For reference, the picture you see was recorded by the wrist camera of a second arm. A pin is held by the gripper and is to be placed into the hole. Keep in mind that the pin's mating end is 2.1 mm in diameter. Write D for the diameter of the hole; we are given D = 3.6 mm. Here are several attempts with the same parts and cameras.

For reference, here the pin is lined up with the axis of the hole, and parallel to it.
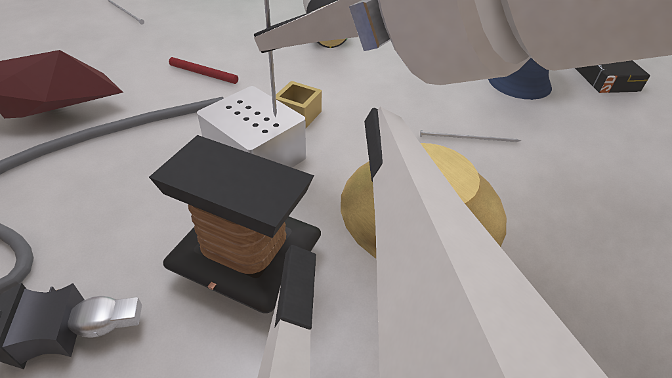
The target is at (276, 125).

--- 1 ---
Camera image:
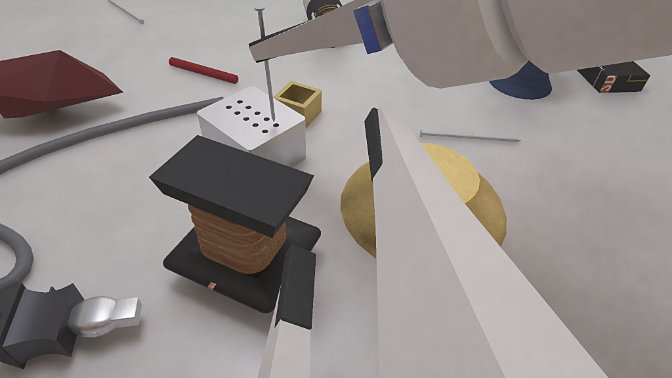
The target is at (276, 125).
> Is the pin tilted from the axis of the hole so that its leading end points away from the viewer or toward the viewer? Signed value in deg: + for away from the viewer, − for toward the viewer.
3.5

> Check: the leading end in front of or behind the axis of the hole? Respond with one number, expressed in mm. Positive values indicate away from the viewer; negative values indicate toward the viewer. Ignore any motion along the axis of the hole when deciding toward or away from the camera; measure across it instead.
1.4

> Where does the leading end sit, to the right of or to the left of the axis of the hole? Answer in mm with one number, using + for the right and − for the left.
-1.0

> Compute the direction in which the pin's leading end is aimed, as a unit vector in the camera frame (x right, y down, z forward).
[-0.01, 0.67, 0.75]

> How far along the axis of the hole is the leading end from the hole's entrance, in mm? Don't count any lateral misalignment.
1.3 mm

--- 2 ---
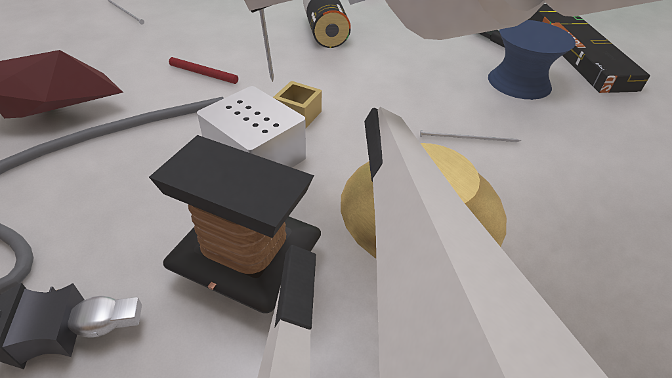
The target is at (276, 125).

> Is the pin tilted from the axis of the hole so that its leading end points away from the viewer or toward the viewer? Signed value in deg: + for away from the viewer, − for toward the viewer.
4.7

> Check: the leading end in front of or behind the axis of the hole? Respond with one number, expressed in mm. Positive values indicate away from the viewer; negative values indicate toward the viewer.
1.3

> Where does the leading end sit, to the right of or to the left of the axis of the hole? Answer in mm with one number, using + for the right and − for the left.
0.0

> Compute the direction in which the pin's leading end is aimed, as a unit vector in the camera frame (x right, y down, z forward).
[0.02, 0.65, 0.76]

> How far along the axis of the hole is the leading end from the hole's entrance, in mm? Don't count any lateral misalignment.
27.3 mm

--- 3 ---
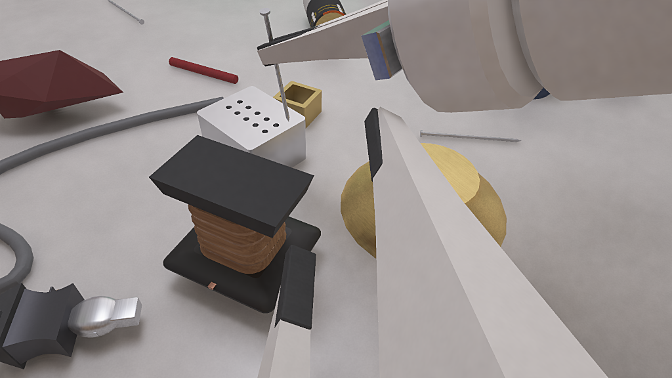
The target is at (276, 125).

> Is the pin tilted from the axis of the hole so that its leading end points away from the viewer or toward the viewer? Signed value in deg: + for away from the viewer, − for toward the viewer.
7.3

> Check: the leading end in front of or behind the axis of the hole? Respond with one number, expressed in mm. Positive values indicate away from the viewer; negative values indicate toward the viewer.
-1.9

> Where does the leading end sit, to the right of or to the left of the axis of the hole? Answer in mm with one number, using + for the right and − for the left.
7.2

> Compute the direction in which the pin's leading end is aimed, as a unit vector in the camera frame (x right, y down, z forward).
[0.07, 0.61, 0.79]

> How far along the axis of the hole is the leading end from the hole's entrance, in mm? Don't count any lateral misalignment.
3.5 mm

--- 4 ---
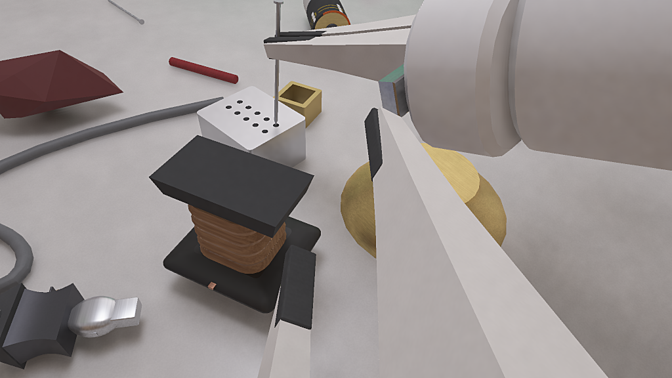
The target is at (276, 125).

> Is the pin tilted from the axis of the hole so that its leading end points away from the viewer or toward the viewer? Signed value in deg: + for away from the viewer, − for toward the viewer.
-5.7

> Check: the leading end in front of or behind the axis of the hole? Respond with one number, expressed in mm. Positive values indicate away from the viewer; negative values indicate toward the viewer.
-1.0

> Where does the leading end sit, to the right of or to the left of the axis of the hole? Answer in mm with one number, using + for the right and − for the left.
-0.1

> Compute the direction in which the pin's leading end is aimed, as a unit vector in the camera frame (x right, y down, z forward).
[-0.11, 0.78, 0.61]

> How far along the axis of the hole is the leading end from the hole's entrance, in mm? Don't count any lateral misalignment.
0.9 mm

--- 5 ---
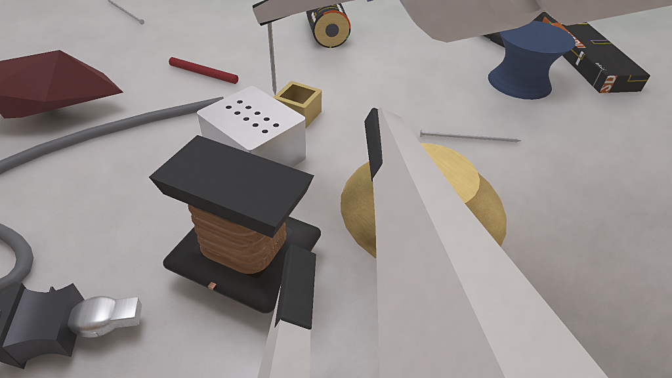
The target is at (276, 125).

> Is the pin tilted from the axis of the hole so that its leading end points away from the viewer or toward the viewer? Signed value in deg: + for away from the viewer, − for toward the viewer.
0.0

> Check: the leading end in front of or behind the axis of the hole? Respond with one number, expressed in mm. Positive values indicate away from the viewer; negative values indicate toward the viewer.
3.5

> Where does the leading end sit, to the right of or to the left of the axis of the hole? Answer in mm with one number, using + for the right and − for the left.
0.7

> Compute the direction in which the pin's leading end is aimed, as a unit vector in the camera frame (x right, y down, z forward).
[-0.03, 0.71, 0.70]

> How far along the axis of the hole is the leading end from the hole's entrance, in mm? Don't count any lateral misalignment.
17.7 mm

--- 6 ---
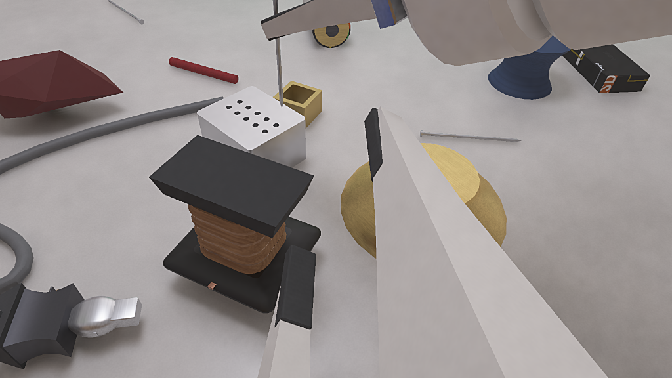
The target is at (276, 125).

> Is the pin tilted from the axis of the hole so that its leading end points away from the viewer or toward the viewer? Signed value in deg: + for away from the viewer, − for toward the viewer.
0.0

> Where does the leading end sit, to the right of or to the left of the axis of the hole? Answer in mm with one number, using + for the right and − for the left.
3.9

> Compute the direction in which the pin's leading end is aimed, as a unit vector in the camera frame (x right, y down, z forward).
[-0.04, 0.71, 0.70]

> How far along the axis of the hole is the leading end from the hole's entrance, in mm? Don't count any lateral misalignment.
11.8 mm

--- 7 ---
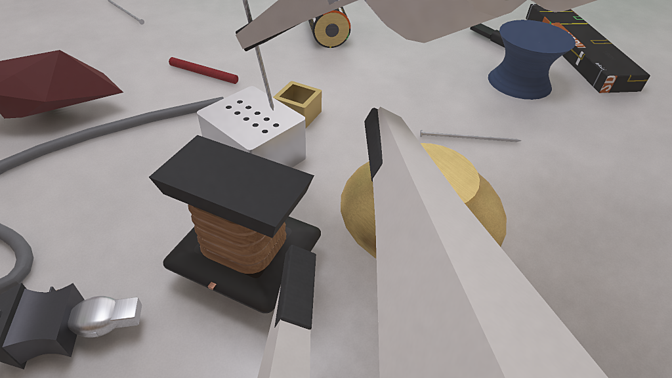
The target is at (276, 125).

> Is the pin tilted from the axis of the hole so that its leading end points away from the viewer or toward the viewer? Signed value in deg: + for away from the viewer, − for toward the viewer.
6.9

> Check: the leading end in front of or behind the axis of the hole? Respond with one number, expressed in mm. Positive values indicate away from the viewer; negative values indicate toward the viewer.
-2.5

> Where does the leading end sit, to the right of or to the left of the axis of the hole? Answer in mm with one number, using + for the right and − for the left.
-1.0

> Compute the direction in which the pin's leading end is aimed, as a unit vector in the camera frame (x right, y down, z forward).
[0.07, 0.61, 0.79]

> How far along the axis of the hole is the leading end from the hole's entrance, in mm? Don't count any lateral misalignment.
11.7 mm
